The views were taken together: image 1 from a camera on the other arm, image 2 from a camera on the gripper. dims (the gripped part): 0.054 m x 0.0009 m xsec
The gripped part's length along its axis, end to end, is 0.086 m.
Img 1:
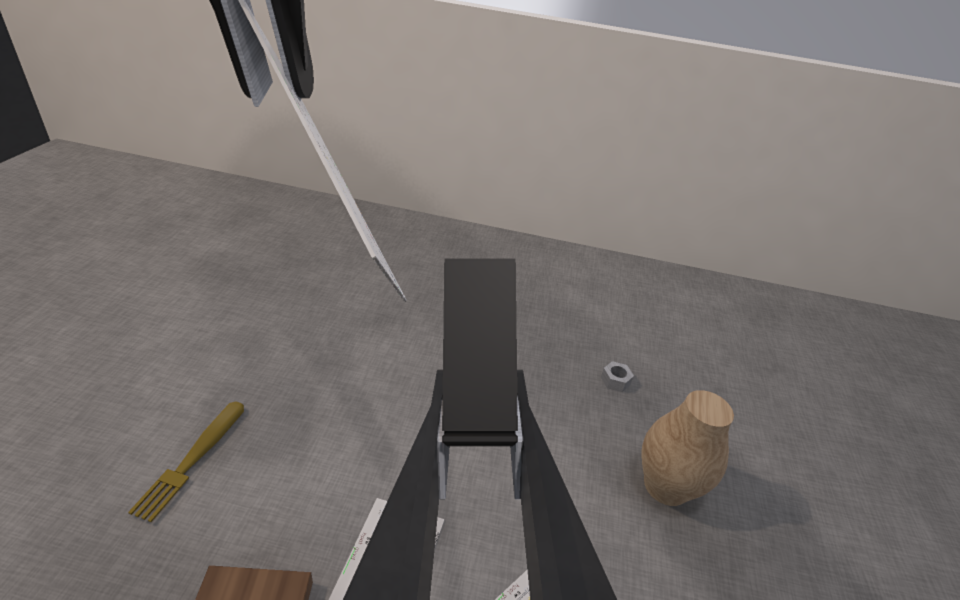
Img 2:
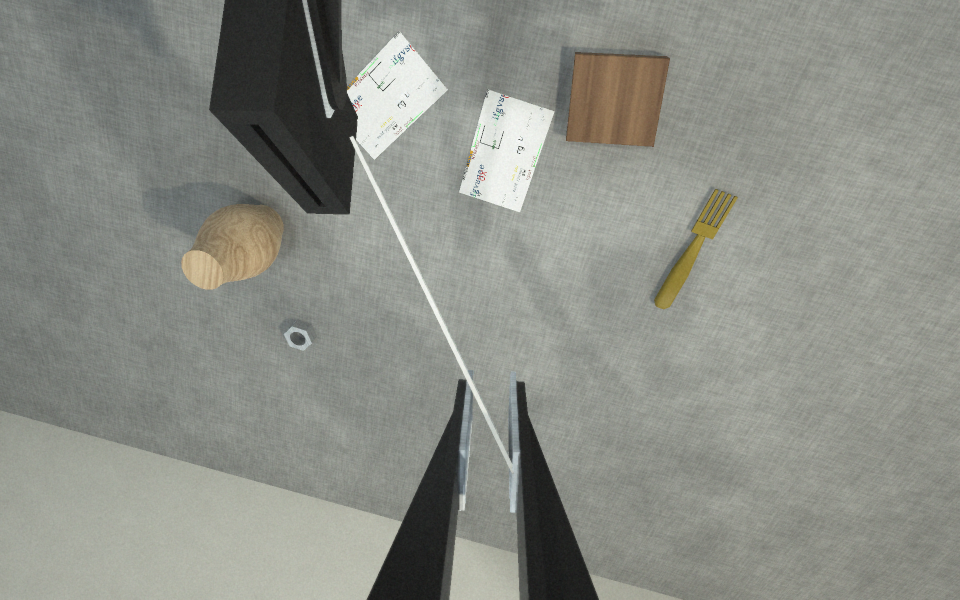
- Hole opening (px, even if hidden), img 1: [480, 292]
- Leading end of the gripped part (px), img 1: [392, 283]
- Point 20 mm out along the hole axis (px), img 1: [480, 222]
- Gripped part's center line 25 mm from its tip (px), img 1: [352, 206]
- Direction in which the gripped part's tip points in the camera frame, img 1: [0.47, 0.86, -0.16]
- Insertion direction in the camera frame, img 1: [0.00, 0.98, -0.19]
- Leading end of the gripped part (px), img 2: [374, 182]
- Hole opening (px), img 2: [294, 173]
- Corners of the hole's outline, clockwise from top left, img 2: [249, 125], [258, 125], [325, 207], [319, 207]
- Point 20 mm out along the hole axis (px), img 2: [286, 239]
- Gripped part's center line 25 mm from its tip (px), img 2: [411, 257]
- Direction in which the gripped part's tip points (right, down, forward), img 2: [-0.44, -0.88, 0.19]
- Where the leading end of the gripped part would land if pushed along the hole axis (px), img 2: [375, 175]
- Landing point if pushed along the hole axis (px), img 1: [392, 291]
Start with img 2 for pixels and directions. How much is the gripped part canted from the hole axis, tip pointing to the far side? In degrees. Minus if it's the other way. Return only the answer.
10
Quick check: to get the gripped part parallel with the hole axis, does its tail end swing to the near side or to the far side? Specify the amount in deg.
Far side, 10°
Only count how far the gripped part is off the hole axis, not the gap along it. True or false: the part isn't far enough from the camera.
True
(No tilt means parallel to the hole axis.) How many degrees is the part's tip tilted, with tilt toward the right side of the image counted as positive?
-27°
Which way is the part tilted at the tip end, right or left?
Left
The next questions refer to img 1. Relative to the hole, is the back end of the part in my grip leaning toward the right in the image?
No
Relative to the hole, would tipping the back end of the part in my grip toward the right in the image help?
Yes
